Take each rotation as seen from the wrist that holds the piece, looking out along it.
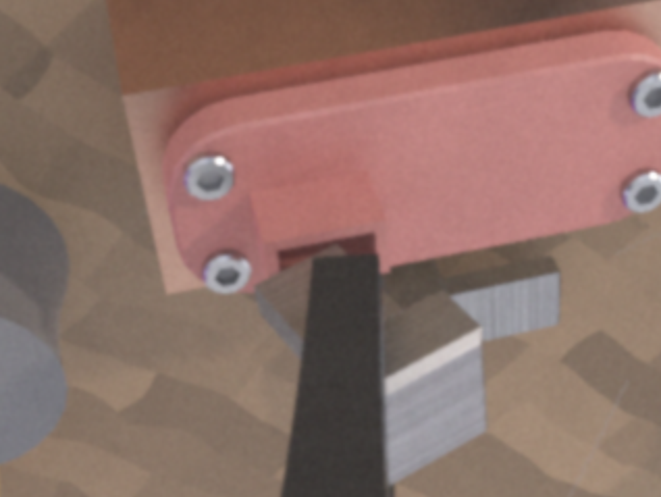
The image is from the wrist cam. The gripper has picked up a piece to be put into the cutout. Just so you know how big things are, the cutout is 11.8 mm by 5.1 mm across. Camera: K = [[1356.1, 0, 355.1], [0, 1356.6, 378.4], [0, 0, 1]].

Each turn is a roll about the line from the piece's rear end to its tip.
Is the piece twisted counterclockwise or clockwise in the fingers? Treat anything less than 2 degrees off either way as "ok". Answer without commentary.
Counterclockwise

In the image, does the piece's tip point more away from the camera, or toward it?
Away
